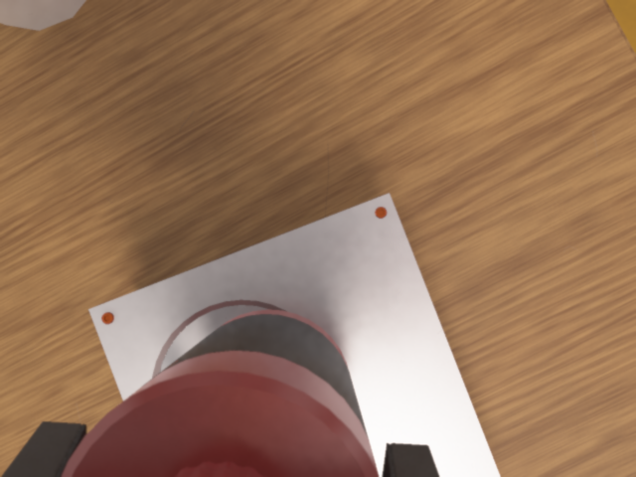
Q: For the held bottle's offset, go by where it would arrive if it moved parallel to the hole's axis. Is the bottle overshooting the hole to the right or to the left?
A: right
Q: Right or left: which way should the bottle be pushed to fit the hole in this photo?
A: It should be pushed to the left.
